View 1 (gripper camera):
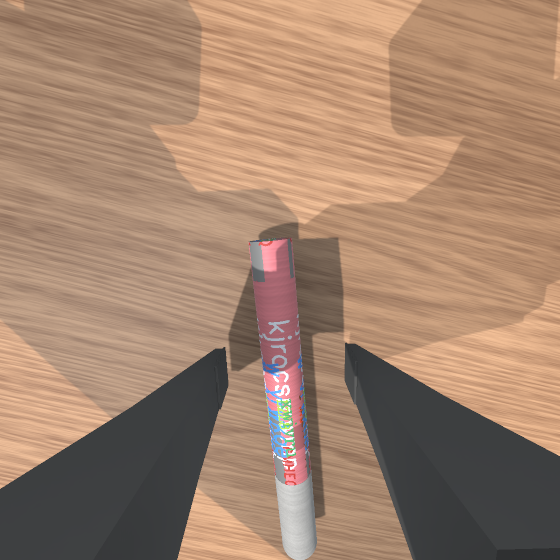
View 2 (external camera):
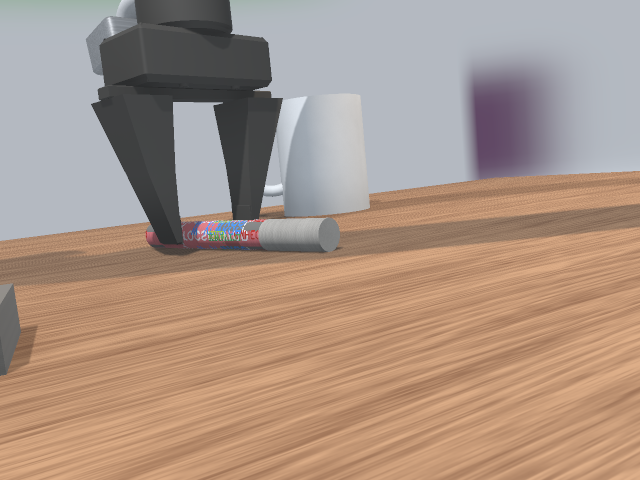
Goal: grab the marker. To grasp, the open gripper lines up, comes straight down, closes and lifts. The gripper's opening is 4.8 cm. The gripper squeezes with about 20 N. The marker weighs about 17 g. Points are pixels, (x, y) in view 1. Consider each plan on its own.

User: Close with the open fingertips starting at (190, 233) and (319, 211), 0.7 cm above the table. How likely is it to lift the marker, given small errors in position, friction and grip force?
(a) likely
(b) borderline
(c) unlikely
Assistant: b

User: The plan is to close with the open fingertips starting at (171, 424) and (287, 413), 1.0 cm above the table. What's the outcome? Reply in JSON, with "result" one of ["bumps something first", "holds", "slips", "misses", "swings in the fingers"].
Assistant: {"result": "bumps something first"}

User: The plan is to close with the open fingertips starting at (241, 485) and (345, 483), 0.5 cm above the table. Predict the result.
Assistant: It's held firmly, and lifts cleanly.

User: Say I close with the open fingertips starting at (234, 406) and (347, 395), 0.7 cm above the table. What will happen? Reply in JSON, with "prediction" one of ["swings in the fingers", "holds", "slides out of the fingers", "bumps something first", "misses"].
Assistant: {"prediction": "holds"}

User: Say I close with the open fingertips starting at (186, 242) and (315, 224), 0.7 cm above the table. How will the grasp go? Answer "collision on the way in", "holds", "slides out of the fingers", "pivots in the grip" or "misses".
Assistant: holds

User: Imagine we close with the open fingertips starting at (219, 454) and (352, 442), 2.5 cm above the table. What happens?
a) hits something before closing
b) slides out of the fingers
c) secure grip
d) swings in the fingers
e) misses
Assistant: e
